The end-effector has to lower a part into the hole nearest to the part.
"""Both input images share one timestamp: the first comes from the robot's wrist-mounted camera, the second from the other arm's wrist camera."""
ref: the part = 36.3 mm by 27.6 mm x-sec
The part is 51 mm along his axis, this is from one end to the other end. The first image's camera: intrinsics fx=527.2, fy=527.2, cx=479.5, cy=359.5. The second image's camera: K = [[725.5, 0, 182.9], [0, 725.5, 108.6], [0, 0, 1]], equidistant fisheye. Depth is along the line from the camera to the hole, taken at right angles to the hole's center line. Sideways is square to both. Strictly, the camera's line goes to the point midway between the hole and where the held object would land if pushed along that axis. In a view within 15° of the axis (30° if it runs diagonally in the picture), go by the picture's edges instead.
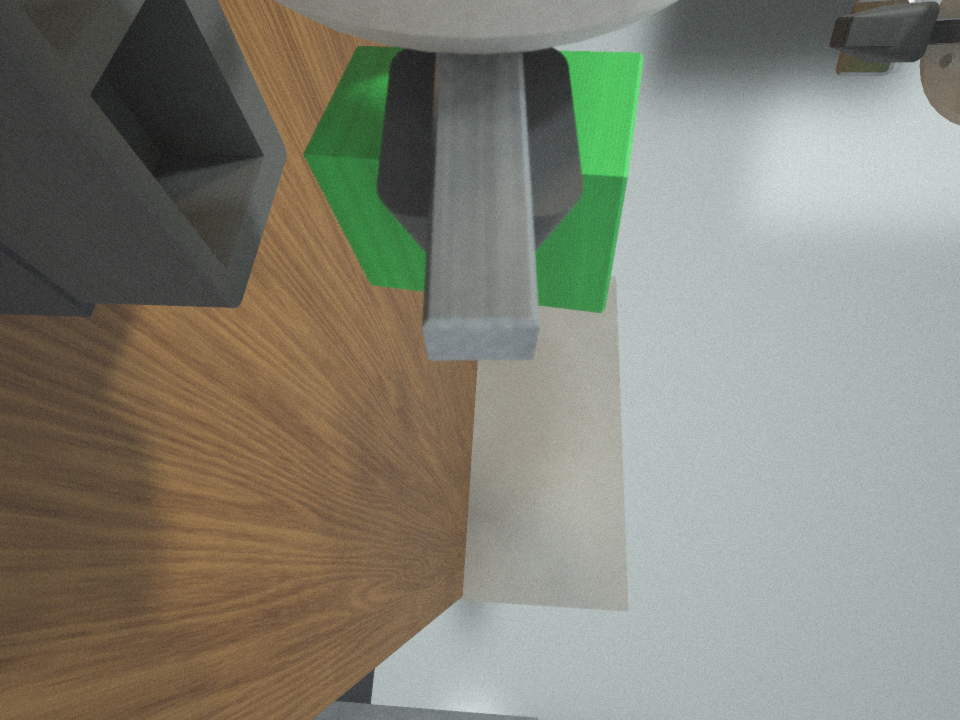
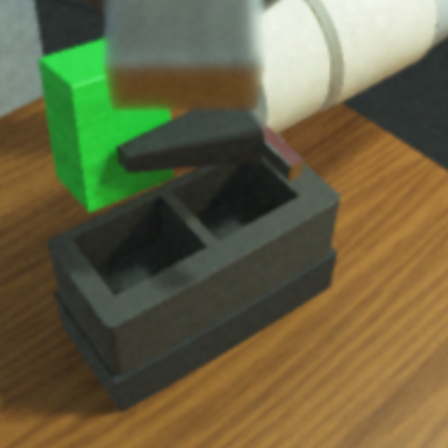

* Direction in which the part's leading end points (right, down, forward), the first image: [-0.97, -0.14, 0.20]

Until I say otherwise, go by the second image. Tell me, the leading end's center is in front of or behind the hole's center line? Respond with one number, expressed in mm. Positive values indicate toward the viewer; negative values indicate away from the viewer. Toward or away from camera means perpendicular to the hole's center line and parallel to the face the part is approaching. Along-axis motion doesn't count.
-4.5

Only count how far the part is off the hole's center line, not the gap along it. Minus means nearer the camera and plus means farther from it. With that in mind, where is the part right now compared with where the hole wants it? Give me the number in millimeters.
+4.5 mm
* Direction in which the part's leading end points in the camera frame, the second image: [0.04, 0.87, 0.49]
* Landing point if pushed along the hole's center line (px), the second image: [121, 236]
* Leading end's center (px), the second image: [114, 178]
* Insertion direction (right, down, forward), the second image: [0.02, 0.77, 0.63]
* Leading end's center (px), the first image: [362, 176]
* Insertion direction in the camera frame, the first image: [-1.00, -0.04, 0.06]
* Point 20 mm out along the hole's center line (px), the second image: [135, 210]
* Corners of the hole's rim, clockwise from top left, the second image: [71, 238], [160, 195], [207, 246], [114, 296]
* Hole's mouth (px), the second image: [138, 243]
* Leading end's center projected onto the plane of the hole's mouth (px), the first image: [199, 173]
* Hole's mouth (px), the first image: [199, 133]
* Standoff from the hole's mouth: 34.0 mm

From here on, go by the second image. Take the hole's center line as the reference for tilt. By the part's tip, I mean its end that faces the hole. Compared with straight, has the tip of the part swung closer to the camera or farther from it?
closer

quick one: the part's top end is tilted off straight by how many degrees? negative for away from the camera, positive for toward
-10.0°
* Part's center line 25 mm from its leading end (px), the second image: [108, 122]
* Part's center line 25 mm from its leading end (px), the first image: [482, 186]

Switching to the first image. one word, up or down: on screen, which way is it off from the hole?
down

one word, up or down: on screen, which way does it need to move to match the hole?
up
